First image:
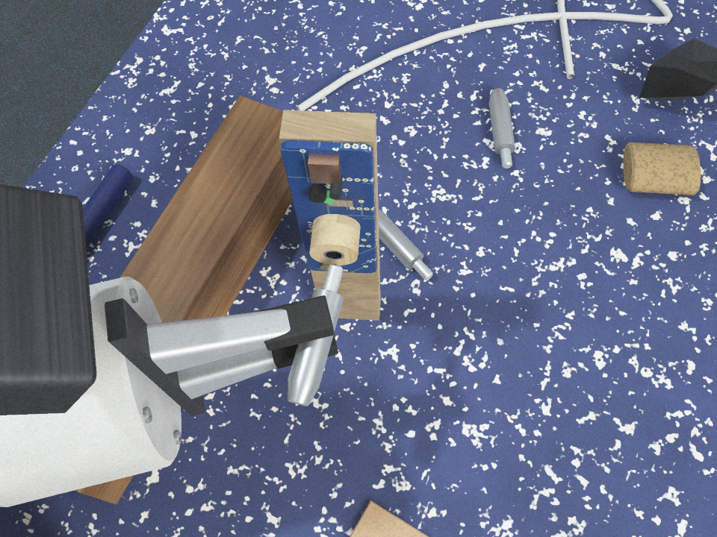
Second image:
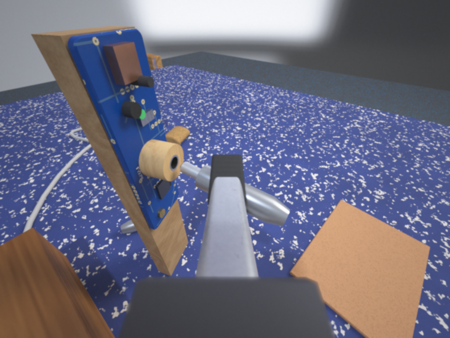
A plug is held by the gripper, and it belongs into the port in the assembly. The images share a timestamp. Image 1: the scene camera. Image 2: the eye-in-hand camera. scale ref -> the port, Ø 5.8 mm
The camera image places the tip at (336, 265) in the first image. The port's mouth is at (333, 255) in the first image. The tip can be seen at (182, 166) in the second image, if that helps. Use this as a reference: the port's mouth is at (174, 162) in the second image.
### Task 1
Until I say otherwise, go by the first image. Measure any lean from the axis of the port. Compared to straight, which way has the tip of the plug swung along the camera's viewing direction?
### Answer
Toward the camera
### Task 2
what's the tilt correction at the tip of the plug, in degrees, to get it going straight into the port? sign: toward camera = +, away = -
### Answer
-8°
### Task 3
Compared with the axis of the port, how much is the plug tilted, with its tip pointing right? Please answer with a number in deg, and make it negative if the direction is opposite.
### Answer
10
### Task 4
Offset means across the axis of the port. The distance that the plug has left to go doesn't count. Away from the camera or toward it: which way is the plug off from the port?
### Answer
away
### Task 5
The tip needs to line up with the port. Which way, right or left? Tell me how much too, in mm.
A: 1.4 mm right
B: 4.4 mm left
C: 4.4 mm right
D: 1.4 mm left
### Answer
D
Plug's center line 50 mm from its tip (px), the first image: (298, 402)
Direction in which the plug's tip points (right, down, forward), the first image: [0.25, -0.92, 0.29]
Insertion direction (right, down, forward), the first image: [0.07, -0.90, 0.42]
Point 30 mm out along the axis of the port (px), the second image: (237, 176)
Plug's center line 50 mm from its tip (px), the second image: (285, 217)
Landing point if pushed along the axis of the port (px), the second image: (176, 164)
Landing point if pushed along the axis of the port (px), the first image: (337, 258)
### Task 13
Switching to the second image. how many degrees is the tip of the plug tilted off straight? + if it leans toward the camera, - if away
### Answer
-3°
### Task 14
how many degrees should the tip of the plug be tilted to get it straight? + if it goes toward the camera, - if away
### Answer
+3°
